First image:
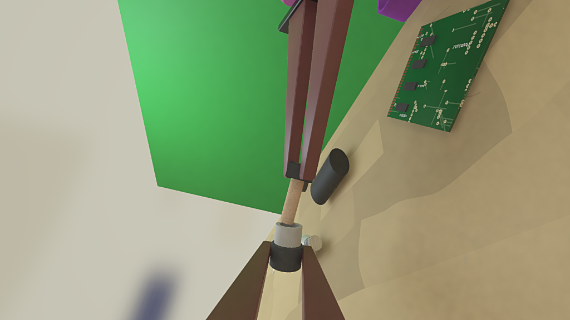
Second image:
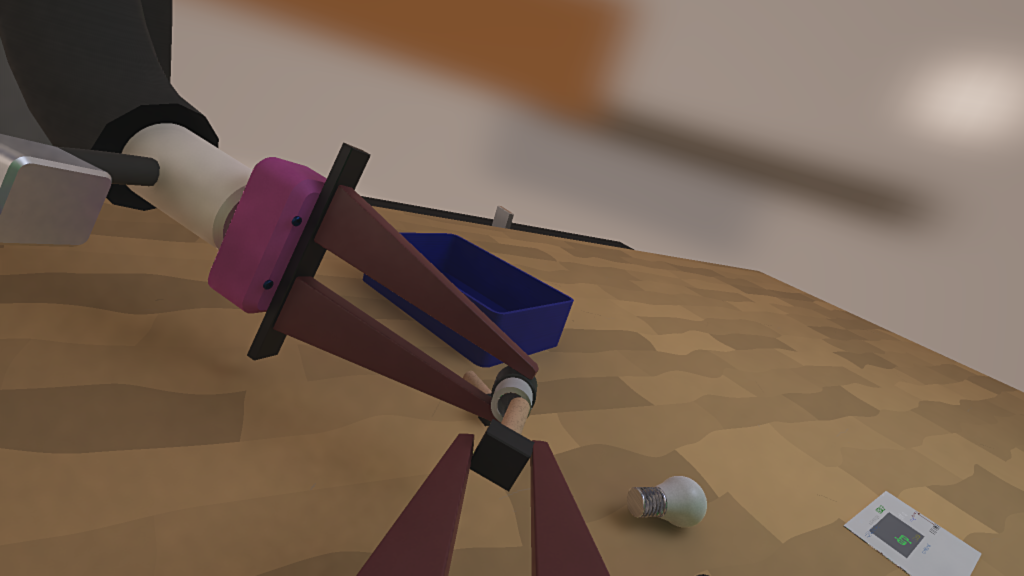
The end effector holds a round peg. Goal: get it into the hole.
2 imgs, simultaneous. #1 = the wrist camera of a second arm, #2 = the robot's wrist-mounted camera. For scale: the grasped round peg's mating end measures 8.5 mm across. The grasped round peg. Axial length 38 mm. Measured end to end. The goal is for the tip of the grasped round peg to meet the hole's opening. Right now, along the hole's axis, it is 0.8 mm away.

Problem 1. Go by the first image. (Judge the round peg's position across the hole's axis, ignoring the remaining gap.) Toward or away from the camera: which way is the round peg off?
Away from the camera
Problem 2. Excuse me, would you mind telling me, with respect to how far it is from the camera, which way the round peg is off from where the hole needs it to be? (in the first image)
Too far from the camera
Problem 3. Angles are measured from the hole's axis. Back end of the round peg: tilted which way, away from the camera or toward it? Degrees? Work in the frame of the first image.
Toward the camera, 3°
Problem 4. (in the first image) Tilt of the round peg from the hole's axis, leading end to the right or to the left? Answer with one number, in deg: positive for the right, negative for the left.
-9
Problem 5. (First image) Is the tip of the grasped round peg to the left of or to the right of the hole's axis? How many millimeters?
Left, 2 mm
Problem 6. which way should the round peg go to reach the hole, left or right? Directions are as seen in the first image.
right
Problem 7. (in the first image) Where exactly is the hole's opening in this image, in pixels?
[289, 224]
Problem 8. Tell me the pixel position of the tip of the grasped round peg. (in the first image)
[286, 222]
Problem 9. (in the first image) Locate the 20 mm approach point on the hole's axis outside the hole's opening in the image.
[292, 192]
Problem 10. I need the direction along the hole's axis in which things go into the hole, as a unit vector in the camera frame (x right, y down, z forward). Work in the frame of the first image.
[-0.10, 1.00, 0.00]
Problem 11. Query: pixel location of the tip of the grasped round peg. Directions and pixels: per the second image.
[519, 407]
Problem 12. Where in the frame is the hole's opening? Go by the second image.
[511, 406]
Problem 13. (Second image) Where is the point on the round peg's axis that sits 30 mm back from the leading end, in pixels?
[502, 449]
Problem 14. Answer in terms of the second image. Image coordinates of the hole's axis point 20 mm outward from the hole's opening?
[506, 427]
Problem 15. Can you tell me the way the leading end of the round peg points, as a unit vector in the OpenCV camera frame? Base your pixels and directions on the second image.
[0.21, -0.26, 0.94]
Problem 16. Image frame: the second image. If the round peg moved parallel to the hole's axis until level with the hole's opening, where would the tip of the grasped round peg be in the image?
[519, 406]
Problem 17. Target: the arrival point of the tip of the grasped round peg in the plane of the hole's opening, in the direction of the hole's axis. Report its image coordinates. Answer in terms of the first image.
[286, 223]
